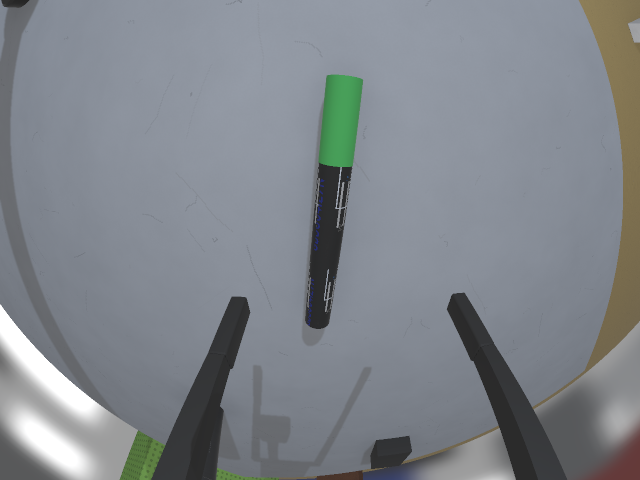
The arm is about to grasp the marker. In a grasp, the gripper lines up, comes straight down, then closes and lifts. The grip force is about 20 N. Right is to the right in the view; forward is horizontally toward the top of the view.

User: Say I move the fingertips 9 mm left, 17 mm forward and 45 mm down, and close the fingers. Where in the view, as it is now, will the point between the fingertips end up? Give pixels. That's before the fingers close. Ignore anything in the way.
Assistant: (328, 219)

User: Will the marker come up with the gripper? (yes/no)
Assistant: yes
